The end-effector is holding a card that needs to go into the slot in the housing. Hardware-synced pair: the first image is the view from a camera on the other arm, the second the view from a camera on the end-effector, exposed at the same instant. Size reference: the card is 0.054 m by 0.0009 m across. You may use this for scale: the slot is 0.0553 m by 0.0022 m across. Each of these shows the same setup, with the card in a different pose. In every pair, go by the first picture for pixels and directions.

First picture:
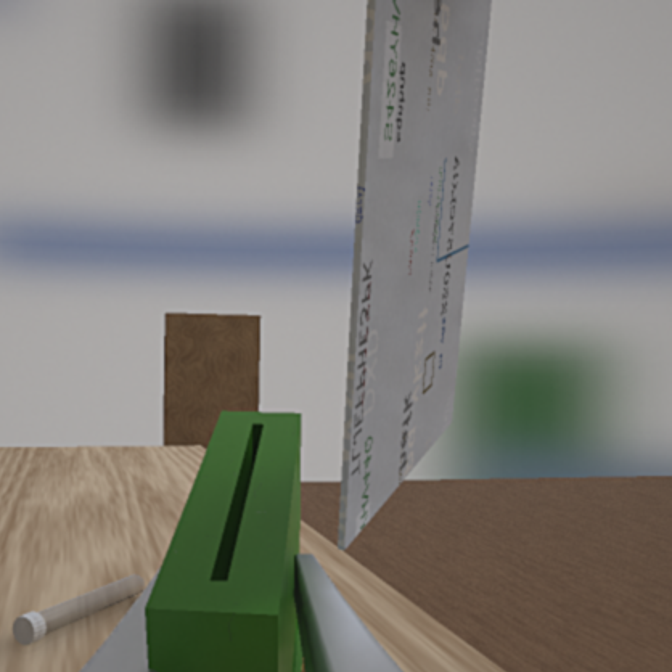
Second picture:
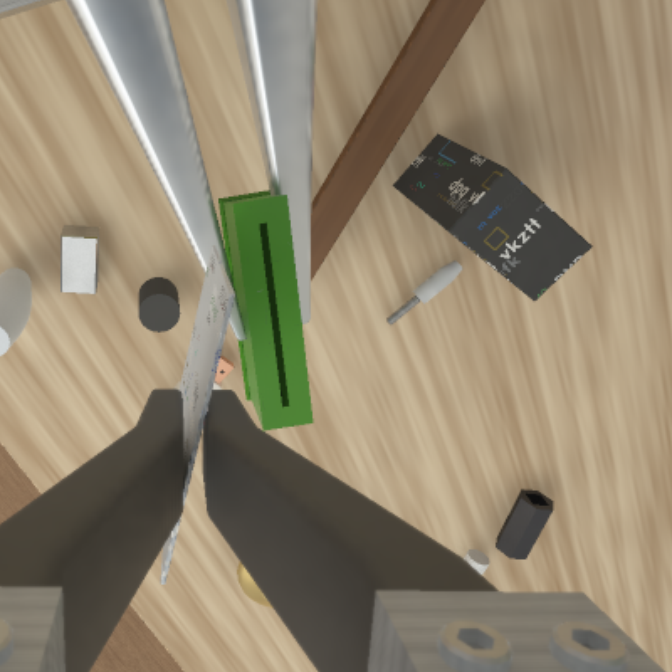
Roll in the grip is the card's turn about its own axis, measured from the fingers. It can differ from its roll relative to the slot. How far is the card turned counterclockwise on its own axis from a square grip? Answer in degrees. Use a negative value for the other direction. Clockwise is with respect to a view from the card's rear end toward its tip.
-11.4
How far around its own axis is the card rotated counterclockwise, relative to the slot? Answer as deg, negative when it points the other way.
-21.4
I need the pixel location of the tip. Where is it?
[405, 475]
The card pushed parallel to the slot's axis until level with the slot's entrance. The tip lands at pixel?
[404, 488]

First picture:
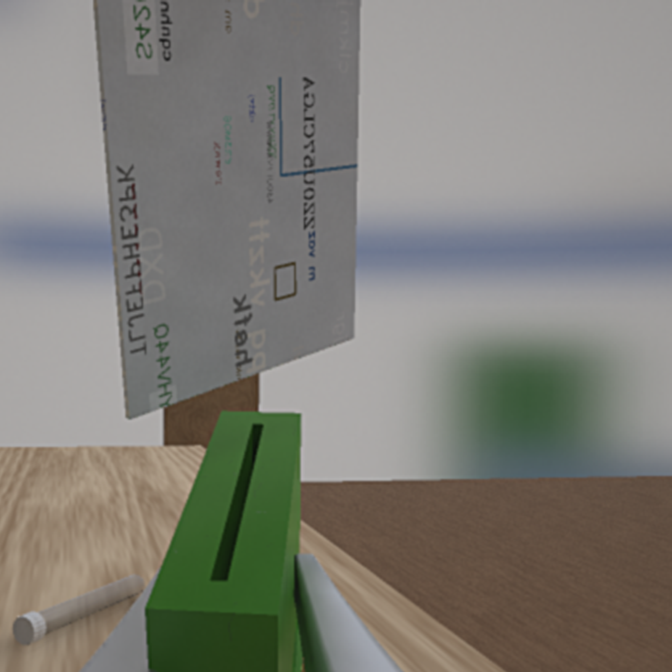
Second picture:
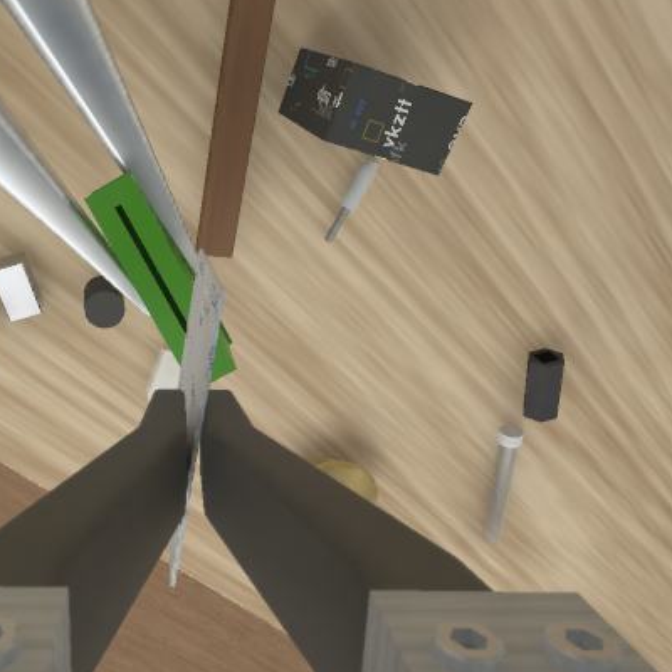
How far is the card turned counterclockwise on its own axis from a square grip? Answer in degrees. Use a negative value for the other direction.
-8.0
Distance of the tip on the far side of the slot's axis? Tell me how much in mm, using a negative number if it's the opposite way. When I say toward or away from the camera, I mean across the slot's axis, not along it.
15
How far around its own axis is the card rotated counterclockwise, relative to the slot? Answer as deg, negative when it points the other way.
-37.6
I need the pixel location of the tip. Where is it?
[255, 373]
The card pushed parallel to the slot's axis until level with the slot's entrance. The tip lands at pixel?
[255, 449]
